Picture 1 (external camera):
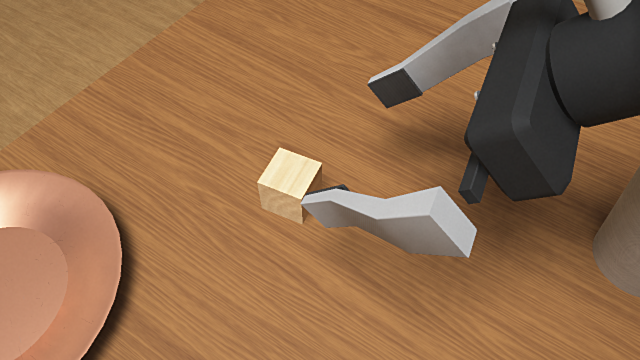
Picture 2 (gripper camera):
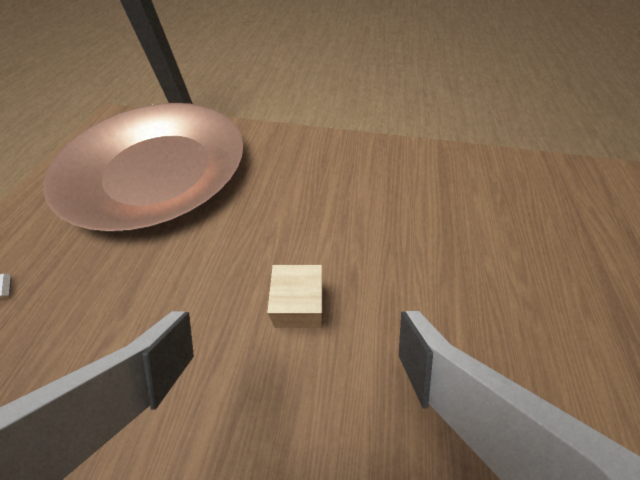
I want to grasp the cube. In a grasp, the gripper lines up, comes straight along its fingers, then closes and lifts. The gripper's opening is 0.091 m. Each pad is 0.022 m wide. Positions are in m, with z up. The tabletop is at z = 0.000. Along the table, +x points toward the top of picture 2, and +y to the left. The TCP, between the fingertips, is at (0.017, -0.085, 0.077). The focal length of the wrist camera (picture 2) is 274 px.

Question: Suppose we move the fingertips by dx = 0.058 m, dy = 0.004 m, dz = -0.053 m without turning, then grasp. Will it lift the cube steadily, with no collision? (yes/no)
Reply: yes

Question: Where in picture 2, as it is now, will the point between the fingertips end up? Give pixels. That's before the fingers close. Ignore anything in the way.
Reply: (299, 270)

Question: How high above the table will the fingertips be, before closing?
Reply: 0.024 m
